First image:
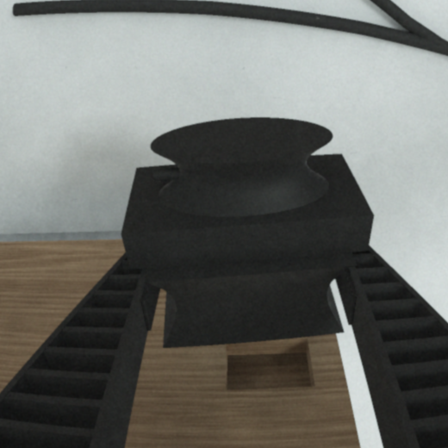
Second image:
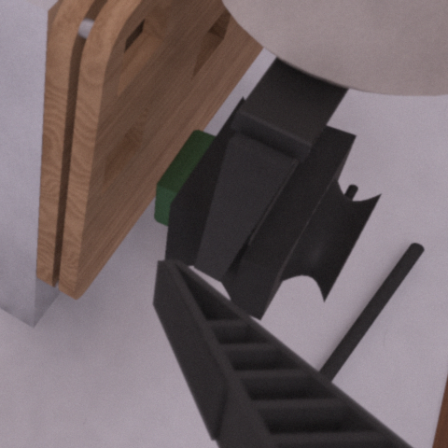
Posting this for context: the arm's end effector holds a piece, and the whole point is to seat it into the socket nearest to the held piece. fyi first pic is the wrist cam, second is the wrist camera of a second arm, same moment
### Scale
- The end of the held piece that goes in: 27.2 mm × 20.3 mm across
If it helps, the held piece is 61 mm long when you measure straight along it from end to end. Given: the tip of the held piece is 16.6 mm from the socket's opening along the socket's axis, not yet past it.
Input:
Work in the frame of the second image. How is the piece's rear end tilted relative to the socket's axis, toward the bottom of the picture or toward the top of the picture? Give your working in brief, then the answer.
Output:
Leading end at (173, 174)
50 mm back along its center line: (319, 233)
If it were straight, that would be at (314, 242)
The difference has a component of 10.6 px toward the top of the picture
At about 3.25 px/mm, that's 10.6 / 3.25 = 3.3 mm
Its rear end leans asin(3.3 / 50) = 4° that way, so its leading end points toward the bottom of the picture
=> Up

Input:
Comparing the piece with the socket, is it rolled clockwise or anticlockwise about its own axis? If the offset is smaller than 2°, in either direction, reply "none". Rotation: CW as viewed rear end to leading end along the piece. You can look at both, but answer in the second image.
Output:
Anticlockwise

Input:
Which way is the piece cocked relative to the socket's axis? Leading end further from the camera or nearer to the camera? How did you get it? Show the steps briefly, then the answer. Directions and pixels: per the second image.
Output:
If it were straight, the piece would be seen about 80° from end-on
It's seen about 76° from end-on
Its rear end leans 80 - 76 = 4° nearer to the camera, so its leading end points further from the camera
=> Further

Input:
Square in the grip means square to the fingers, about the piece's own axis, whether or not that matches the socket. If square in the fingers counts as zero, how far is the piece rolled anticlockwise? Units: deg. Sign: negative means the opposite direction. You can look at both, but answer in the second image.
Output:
4

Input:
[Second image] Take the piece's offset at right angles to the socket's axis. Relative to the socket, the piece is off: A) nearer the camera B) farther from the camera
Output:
B

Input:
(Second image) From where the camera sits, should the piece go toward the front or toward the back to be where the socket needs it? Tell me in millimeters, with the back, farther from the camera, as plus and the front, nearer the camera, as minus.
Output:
-9.2 mm
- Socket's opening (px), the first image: (268, 363)
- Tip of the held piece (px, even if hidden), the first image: (249, 313)
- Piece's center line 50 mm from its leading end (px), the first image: (243, 176)
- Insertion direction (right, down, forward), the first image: [0.02, 0.85, 0.53]
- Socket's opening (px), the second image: (124, 151)
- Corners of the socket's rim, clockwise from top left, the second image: (150, 103), (140, 146), (100, 198), (106, 158)
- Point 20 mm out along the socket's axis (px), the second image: (178, 177)
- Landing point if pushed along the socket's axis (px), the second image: (130, 154)
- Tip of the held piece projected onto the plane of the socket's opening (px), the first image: (250, 348)

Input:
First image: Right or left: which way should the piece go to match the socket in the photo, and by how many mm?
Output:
Right, 6.0 mm

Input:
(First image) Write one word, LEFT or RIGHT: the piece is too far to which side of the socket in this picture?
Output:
LEFT
